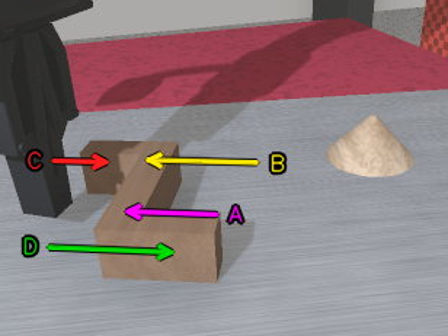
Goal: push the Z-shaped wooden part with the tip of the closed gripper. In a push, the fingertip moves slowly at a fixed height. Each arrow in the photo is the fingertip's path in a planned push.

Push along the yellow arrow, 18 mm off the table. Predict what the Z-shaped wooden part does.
It slides, and turns counterclockwise by about 25° (seen from above).
